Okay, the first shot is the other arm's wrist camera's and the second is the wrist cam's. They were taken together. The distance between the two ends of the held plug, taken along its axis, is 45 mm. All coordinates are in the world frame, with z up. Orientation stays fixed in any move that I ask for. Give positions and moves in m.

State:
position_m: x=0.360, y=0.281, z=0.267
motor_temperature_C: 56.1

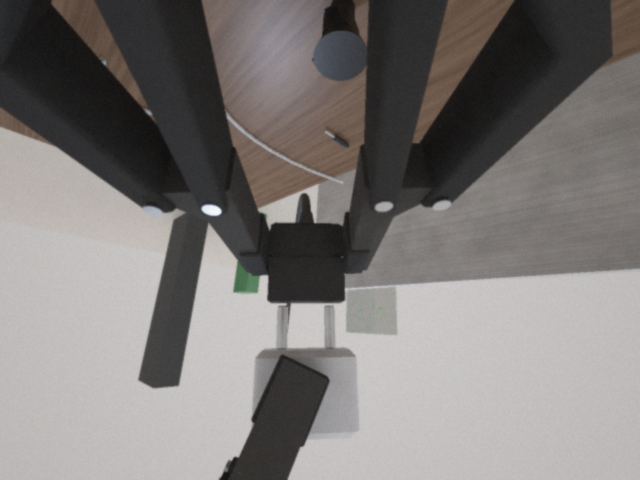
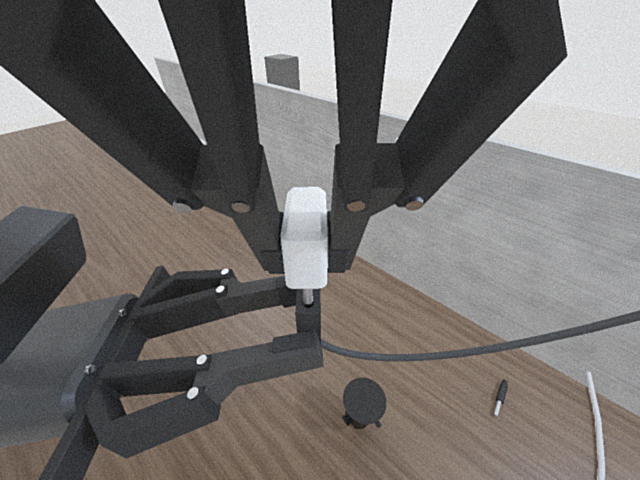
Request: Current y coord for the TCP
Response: 0.281

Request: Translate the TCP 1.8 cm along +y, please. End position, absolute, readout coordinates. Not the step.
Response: x=0.360, y=0.299, z=0.267

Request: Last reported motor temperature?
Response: 56.1 C
